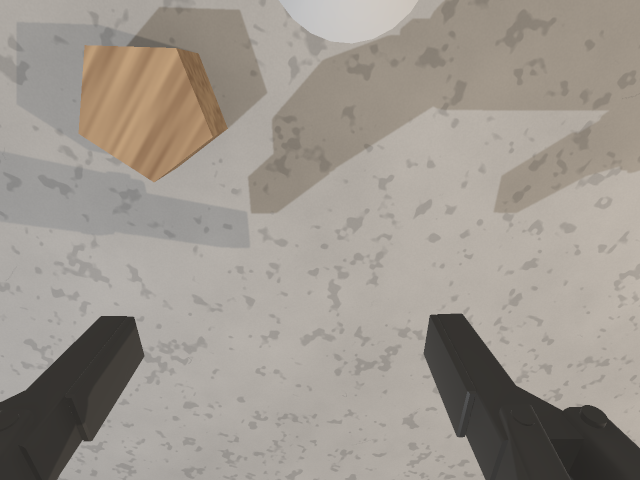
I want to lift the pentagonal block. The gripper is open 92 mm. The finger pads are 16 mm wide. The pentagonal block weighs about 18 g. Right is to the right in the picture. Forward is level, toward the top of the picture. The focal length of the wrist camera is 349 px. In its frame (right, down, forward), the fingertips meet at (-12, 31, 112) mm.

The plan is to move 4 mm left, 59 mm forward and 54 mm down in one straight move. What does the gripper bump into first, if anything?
The pentagonal block

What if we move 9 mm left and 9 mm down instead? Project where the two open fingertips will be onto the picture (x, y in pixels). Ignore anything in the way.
(124, 318) and (391, 316)

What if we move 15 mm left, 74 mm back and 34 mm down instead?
(173, 409) and (358, 407)

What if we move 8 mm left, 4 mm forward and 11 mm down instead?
(129, 307) and (396, 306)
